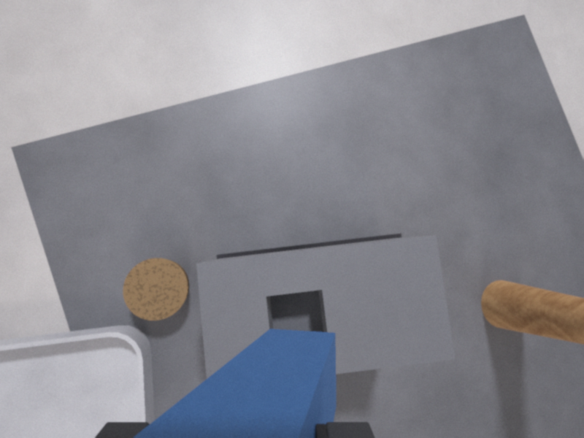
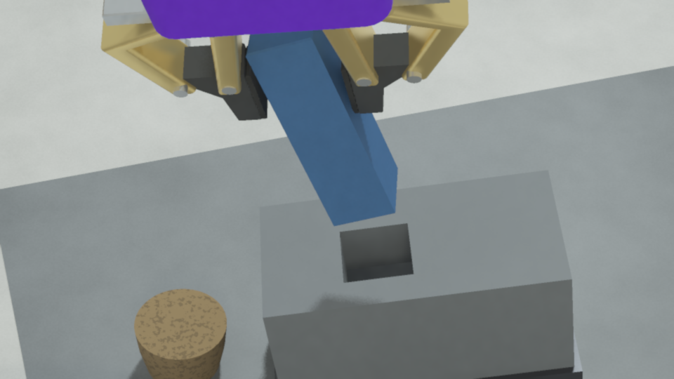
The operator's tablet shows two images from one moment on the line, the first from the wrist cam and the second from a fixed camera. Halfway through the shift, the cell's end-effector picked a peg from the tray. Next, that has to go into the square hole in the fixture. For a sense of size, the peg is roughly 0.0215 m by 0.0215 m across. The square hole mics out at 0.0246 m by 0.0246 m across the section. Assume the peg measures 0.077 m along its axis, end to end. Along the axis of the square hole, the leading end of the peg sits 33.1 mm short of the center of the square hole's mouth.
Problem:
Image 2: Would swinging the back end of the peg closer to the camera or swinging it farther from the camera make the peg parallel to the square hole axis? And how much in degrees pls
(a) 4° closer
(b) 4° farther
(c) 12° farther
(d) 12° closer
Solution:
a
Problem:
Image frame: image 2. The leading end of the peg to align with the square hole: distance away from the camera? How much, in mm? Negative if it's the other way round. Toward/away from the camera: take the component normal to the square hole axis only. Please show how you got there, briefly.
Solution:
Image 2: tip at (366, 198), square hole at (376, 252)
Image 1: tip at (302, 365), square hole at (297, 321)
Let g be the gap along the axis, d the offset away from image 2's camera, and s the offset to the right in image 2
s ≈ -0.2 mm
In image 2 it looks 18.5 mm out along the axis: 0.68 g + 0.74 d = 18.5
In image 1 it looks 13.2 mm out along the axis: 0.24 g - 0.97 d - 0.05 s = 13.2
Solving: g = 33.1 mm, d = -5.4 mm
=> 5.4
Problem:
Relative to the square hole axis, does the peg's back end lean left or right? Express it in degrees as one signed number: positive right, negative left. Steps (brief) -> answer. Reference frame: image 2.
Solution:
Tip at (366, 198)
50 mm back along its center line: (313, 88)
If it were straight, that would be at (348, 86)
The difference has a component of 36.0 px left
At about 3.19 px/mm, that's 36.0 / 3.19 = 11.3 mm
Its back end leans asin(11.3 / 50) = 13° that way, so its tip points right
=> -13
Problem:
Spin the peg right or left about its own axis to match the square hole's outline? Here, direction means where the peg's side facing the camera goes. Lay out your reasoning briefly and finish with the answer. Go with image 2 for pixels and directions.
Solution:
Across its tip, its midline runs from (338, 204) to (395, 191)
Matched to the square hole, that would run from (338, 206) to (395, 189)
So it's rolled about 7° left
=> Right
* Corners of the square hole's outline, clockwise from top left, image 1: (265, 296), (322, 289), (329, 347), (272, 354)
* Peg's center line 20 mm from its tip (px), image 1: (287, 392)
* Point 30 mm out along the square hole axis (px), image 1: (299, 344)
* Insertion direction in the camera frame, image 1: [-0.01, 0.08, 1.00]
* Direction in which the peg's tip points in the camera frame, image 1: [0.23, 0.11, 0.97]
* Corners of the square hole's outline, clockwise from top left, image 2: (339, 231), (407, 223), (413, 274), (343, 282)
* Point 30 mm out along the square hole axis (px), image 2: (366, 193)
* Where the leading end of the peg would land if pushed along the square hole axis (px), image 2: (377, 264)
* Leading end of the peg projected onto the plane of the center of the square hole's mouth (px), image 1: (299, 334)
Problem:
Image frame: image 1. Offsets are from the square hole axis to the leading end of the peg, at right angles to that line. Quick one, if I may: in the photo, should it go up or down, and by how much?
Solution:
Up, 5.4 mm
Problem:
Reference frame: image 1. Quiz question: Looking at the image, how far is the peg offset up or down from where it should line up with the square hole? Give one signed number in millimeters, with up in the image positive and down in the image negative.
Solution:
-5.4 mm
